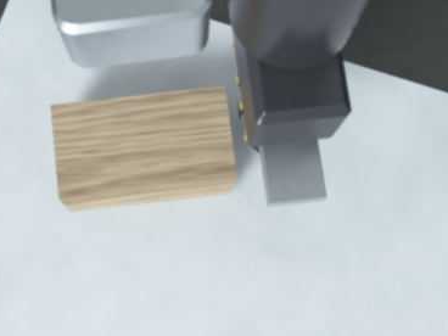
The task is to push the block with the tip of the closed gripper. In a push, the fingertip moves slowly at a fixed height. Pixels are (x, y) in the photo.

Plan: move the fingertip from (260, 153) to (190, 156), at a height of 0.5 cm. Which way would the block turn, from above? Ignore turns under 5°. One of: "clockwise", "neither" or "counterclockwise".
neither

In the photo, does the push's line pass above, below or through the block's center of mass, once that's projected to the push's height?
Through it

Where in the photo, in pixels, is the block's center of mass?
(144, 151)

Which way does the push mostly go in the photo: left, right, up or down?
left
